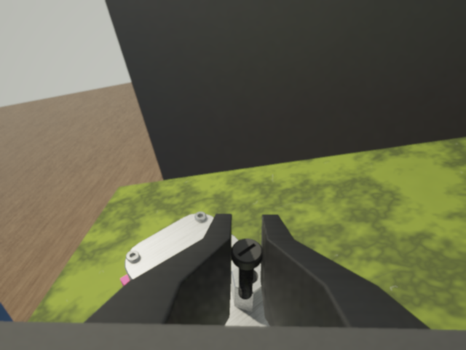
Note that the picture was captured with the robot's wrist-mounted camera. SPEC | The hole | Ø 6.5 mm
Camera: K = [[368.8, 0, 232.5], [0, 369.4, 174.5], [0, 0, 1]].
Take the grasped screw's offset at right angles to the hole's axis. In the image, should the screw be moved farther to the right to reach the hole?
Yes
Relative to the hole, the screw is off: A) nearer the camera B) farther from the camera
A
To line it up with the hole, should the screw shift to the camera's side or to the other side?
the other side
